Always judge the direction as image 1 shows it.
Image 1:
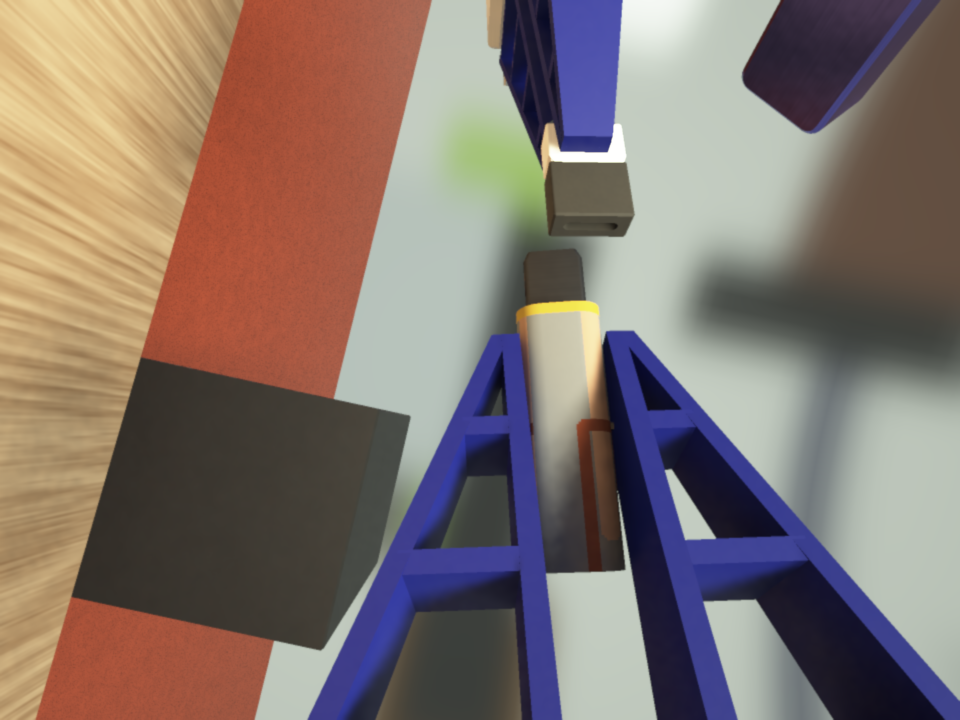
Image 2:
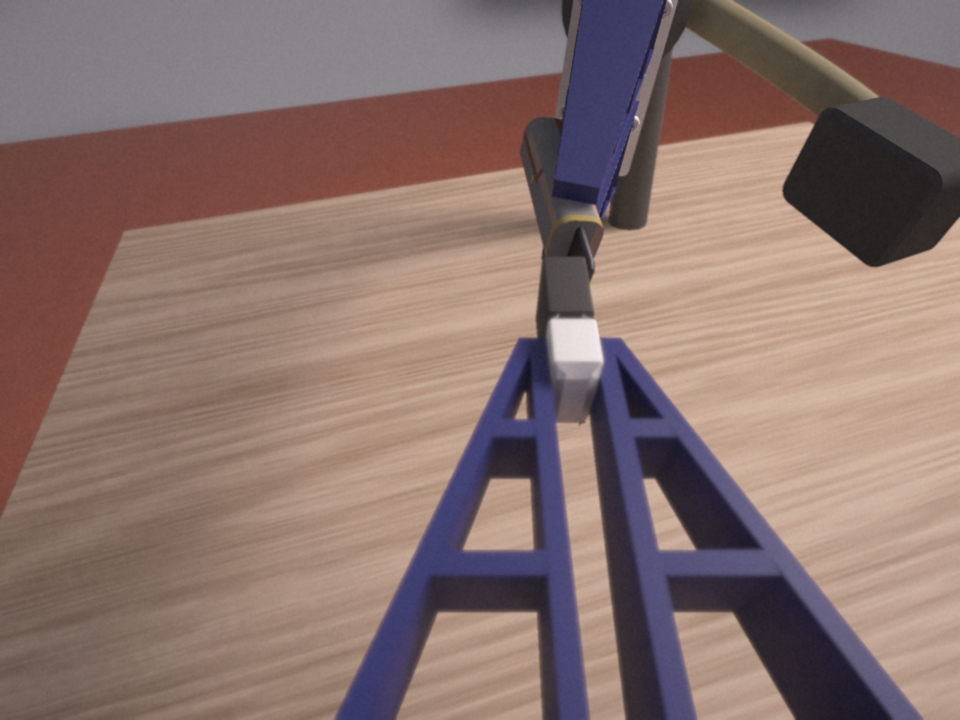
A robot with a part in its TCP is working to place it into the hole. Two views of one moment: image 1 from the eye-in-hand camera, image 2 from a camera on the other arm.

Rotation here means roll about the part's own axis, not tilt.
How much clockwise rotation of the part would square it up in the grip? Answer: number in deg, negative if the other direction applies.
5.7
